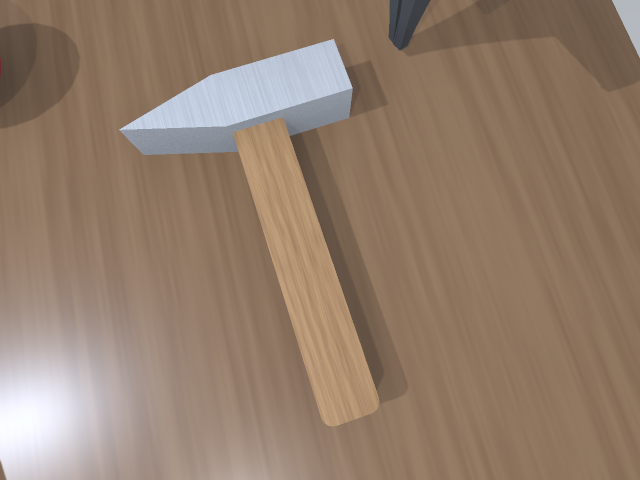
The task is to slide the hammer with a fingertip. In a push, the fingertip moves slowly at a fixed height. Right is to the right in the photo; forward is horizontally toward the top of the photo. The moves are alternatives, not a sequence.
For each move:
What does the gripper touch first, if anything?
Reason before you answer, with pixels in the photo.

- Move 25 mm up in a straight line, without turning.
Path of the gripper's tip: [397, 43] to [405, 11]
Height above the table: 7 mm to 32 mm
Nothing is in the way.
Answer: Nothing

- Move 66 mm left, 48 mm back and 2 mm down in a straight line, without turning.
Path of the gripper's tip: [397, 43] to [281, 122]
Height above the table: 7 mm to 5 mm
After 36 mm, a finger hits the hammer at [335, 44].
Answer: The hammer
